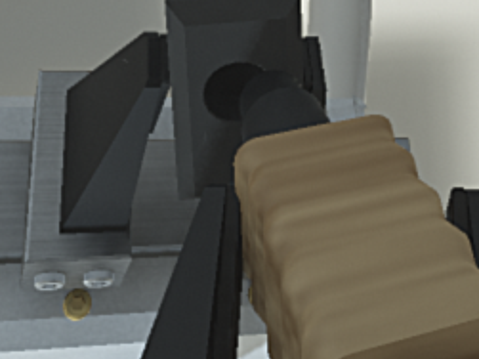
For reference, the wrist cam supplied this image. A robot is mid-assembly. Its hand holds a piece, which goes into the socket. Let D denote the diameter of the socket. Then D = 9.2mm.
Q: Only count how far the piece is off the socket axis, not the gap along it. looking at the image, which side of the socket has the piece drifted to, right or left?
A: right
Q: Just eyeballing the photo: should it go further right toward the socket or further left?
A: It should go further left.
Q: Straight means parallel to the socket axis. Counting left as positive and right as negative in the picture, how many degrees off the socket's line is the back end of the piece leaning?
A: -10°
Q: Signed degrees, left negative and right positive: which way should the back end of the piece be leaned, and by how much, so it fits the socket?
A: -10°
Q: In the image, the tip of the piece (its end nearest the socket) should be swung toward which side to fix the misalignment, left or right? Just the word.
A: right
